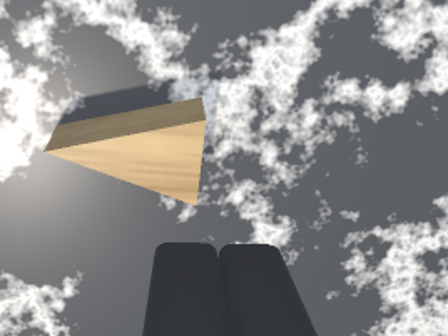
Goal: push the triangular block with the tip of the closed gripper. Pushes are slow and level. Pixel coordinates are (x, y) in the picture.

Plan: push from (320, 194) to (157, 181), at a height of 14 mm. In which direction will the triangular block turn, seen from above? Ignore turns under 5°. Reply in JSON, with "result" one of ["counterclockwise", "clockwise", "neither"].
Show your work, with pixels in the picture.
In the picture, it goes mostly left.
The center of mass is at (149, 145).
The push's line passes below the center of mass.
Pushing left, below the center of mass, turns it clockwise.
Answer: {"result": "clockwise"}
